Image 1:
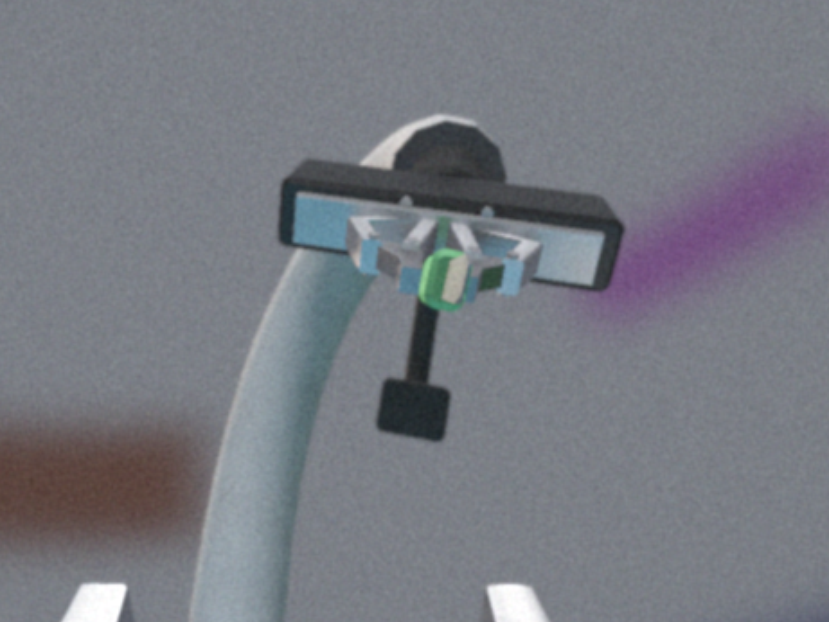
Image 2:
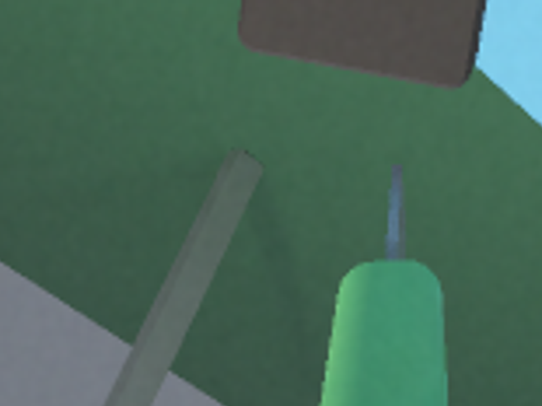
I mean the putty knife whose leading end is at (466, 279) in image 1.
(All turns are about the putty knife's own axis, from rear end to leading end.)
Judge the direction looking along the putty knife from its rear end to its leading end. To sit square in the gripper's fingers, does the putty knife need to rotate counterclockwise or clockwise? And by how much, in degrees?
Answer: 4 degrees clockwise
